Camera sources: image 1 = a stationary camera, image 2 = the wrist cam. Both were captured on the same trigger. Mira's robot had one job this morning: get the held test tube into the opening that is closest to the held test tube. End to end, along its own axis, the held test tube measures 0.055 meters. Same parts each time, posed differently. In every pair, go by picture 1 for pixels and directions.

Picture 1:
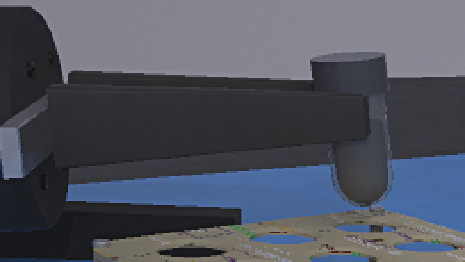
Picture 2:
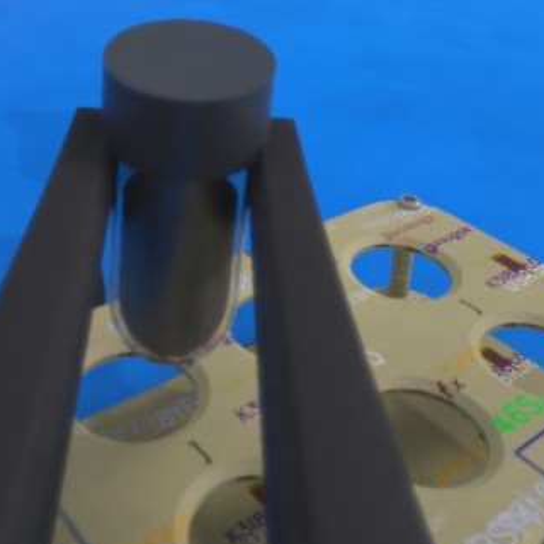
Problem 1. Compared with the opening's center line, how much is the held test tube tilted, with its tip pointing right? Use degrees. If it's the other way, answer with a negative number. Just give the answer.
8.0

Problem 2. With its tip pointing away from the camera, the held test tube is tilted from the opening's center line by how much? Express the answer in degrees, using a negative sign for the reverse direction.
0.5
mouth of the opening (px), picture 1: [365, 224]
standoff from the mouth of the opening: 8.6 mm

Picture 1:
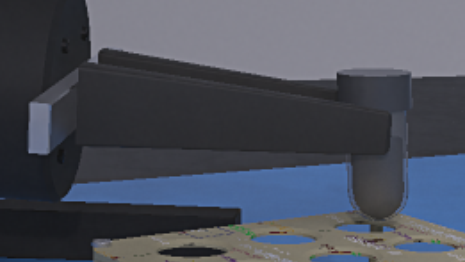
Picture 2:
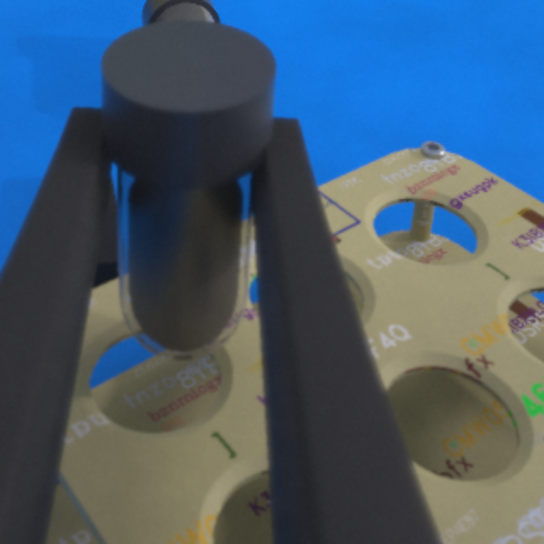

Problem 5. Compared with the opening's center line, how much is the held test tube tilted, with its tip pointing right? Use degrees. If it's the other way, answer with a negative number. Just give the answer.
3.3
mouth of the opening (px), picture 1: [365, 224]
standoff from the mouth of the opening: 2.9 mm
